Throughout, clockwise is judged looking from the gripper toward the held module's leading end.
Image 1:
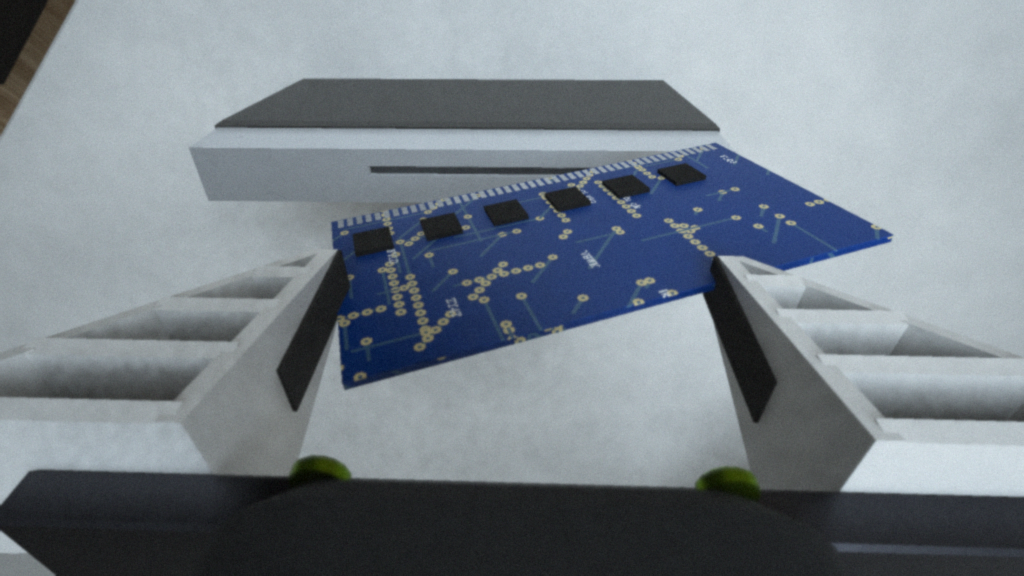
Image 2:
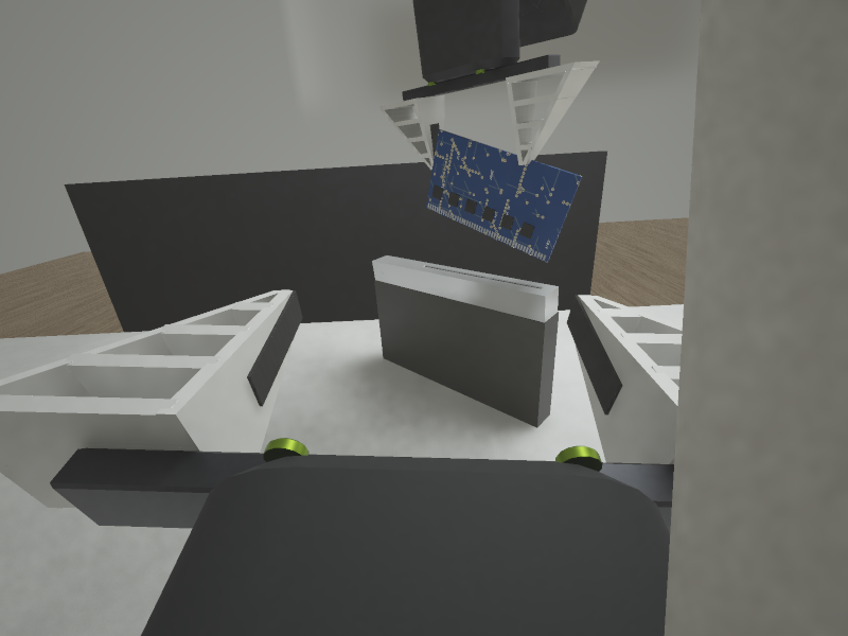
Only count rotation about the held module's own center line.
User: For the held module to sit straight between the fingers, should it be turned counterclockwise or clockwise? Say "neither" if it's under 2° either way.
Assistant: Clockwise
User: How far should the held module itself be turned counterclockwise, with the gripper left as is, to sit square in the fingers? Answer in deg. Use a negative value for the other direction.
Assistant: -5
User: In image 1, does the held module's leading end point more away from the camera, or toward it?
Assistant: Away
